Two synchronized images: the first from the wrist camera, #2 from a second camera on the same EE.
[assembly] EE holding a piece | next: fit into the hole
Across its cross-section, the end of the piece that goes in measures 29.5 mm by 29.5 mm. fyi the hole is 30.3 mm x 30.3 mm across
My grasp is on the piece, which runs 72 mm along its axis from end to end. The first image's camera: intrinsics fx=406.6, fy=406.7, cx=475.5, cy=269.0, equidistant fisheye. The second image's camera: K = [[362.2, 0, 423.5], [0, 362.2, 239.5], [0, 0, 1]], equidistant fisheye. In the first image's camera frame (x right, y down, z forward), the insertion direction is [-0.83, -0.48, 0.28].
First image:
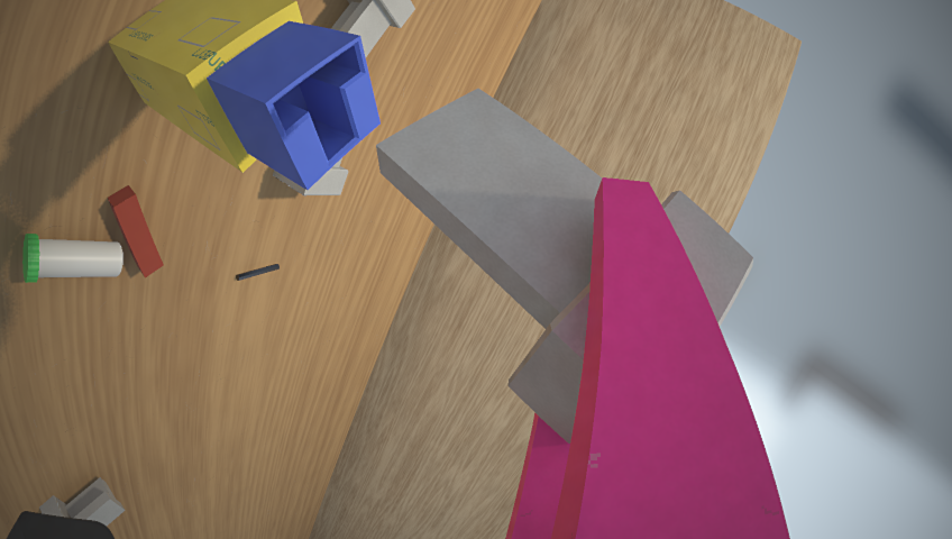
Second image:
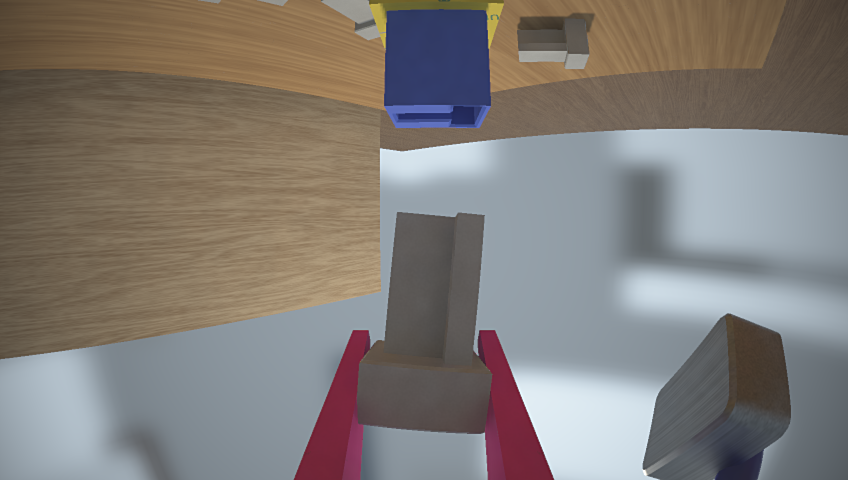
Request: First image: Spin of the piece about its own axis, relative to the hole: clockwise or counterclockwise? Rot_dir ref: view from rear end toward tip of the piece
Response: Clockwise

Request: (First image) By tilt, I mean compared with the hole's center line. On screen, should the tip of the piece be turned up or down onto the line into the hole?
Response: down

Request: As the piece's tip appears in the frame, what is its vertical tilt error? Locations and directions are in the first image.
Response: Tip tilted up

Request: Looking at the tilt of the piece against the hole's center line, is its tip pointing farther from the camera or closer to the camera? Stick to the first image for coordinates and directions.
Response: Farther

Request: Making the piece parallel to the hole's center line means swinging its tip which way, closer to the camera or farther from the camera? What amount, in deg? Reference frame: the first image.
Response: 3.3° closer
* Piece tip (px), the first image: (430, 158)
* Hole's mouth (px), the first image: (331, 114)
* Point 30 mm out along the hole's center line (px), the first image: (408, 147)
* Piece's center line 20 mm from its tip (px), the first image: (488, 207)
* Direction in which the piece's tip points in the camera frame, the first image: [-0.70, -0.66, 0.28]
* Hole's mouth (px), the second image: (437, 117)
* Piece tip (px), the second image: (438, 218)
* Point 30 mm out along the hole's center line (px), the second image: (437, 197)
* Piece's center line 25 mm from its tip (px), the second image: (431, 286)
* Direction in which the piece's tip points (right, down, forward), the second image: [0.09, -0.99, 0.12]
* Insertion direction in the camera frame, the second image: [0.00, -1.00, -0.09]
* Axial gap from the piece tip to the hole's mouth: 37.5 mm
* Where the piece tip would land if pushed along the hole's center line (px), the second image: (437, 117)
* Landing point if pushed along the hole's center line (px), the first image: (330, 113)
